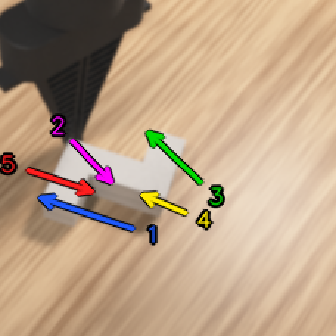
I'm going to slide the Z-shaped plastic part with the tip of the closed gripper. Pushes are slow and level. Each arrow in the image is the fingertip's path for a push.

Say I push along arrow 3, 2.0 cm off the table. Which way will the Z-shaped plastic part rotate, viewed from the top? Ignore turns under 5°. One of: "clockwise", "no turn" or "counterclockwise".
counterclockwise
